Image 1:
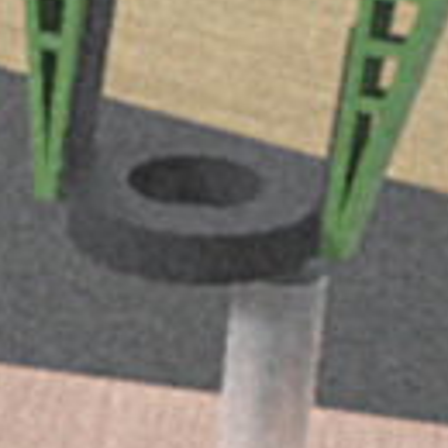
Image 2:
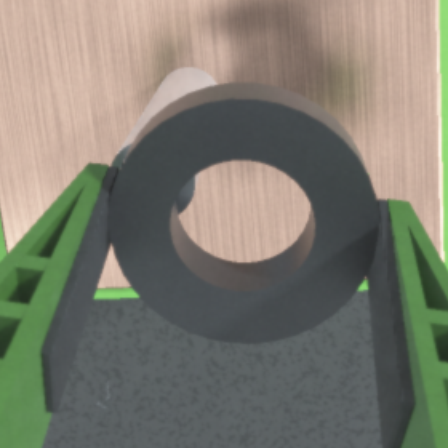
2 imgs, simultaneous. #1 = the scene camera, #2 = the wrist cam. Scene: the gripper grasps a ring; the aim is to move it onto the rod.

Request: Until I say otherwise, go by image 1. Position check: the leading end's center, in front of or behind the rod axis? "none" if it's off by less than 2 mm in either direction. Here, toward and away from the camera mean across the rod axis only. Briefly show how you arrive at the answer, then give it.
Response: Image 1: leading end at (192, 232), rod at (281, 264)
Image 2: leading end at (242, 202), rod at (151, 181)
Let g be the gap along the axis, d the offset away from image 1's camera, and s the offset to the right in image 1
s ≈ -12.9 mm
In image 1 it looks 3.2 mm out along the axis: 0.89 g + 0.46 d + 0.01 s = 3.2
In image 2 it looks -2.5 mm out along the axis: 0.39 g + 0.77 d + 0.5 s = -2.5
Solving: g = 1.5 mm, d = 4.4 mm
=> behind
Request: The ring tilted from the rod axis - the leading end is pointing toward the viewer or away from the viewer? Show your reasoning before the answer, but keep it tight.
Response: If it were straight, the ring would be seen about 63° from end-on
It's seen about 66° from end-on
Its tail end leans 66 - 63 = 3° away from the viewer, so its leading end points toward the viewer
=> toward
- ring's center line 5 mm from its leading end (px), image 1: (194, 199)
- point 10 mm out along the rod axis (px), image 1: (288, 200)
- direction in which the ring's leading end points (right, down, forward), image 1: [-0.05, 0.92, 0.38]
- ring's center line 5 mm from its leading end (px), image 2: (242, 218)
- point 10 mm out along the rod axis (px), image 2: (139, 208)
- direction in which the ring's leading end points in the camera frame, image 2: [0.08, -0.29, 0.95]
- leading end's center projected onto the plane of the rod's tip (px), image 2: (243, 198)
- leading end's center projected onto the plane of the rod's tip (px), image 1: (191, 241)
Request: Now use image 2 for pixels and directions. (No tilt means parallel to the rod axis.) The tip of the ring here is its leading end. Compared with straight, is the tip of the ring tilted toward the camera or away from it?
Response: The tip is tilted 2° toward the camera.
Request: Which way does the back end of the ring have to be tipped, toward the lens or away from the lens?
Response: Toward the lens
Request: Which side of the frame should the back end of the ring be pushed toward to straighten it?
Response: Left
